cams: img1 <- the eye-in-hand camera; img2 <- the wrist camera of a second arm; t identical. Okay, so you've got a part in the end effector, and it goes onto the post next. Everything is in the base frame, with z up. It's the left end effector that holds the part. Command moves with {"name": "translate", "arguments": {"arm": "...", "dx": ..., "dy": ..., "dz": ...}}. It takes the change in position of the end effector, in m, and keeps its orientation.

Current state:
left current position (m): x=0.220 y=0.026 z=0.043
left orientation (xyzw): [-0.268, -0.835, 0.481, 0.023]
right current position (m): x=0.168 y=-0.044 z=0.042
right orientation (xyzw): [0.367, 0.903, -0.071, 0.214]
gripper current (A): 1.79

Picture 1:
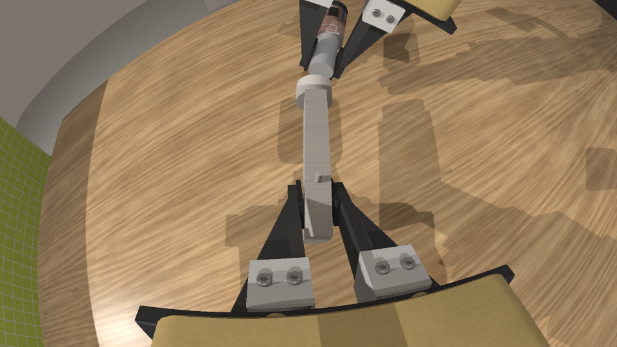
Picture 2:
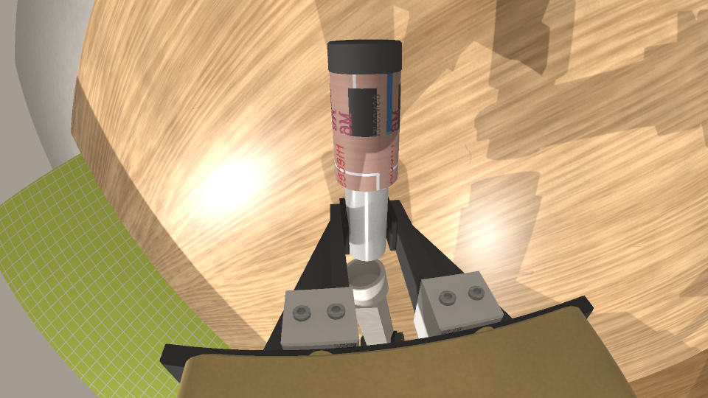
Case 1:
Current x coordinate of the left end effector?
0.220 m

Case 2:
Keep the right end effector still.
{"name": "translate", "arguments": {"arm": "right", "dx": 0.000, "dy": 0.000, "dz": 0.000}}
